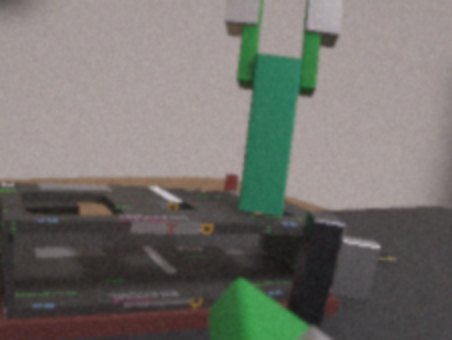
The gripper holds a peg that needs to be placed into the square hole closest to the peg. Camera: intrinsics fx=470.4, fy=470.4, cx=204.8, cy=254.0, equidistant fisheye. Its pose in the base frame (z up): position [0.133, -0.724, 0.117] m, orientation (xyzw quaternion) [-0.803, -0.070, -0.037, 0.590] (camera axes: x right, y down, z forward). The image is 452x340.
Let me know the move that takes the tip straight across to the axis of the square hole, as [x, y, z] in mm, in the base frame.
[4.4, 17.1, 0.0]
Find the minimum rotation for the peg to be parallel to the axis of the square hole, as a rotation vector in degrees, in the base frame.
[0, 2, 0]
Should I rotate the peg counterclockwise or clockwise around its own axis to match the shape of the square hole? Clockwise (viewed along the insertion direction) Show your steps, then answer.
Across its tip, its midline runs from (239,205) to (282,211)
Matched to the square hole, that would run from (242,208) to (278,208)
So it's rolled about 35° clockwise
Answer: counterclockwise
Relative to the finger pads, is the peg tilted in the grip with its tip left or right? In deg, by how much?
0 degrees
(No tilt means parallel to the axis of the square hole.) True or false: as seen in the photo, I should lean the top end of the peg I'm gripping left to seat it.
False
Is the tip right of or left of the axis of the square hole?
left
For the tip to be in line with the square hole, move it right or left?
right
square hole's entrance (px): (265,209)
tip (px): (260,208)
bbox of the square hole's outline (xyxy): [234, 202, 297, 216]
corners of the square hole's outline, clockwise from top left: (234,202), (271,204), (297,216), (258,214)
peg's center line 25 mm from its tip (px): (265,168)
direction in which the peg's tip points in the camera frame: [-0.10, 0.95, 0.29]
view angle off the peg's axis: 79 degrees
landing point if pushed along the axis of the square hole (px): (259,213)
